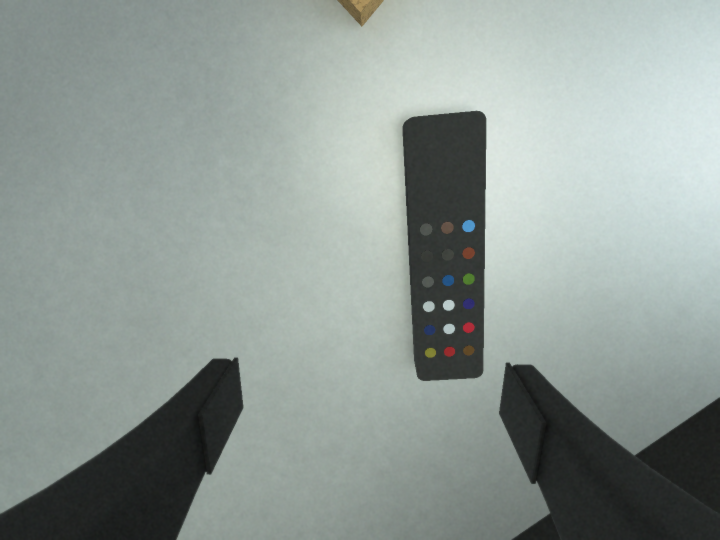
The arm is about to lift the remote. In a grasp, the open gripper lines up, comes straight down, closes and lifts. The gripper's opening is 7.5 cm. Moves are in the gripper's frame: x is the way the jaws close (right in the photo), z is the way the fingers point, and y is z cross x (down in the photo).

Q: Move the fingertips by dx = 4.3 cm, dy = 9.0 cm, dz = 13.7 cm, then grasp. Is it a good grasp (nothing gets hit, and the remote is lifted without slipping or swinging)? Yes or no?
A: No

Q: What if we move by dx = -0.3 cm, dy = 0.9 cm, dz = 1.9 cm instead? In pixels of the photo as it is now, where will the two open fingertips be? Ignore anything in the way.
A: (252, 371) and (471, 376)

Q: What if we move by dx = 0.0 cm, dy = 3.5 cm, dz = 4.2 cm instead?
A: (280, 395) and (460, 399)

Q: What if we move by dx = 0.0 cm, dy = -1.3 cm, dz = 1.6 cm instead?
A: (253, 317) and (490, 321)

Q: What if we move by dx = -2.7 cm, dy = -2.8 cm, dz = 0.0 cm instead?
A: (133, 290) and (412, 294)

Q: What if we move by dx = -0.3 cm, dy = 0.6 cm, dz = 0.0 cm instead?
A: (233, 401) and (489, 406)

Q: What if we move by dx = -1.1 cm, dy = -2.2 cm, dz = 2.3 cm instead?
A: (222, 282) and (452, 285)
